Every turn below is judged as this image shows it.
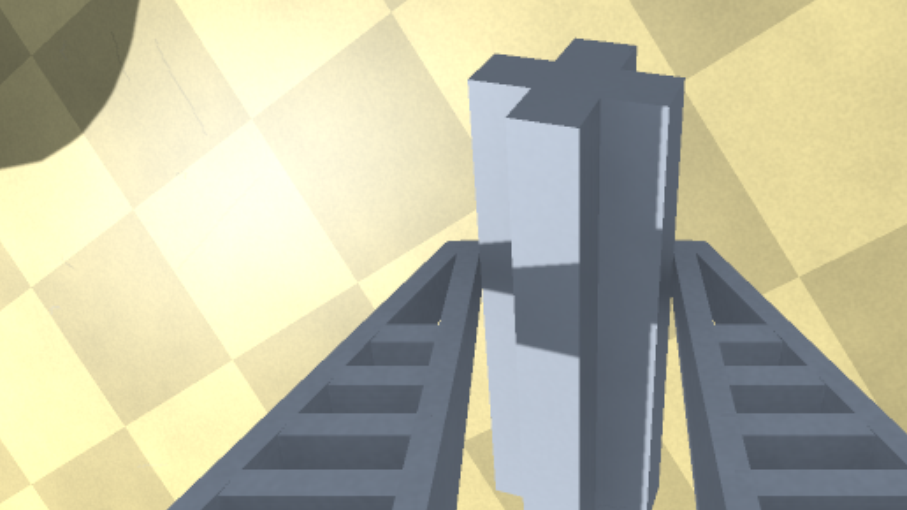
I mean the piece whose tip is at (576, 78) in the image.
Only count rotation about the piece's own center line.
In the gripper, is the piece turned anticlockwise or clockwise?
clockwise
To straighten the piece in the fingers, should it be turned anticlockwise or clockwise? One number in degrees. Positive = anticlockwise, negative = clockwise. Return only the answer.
18
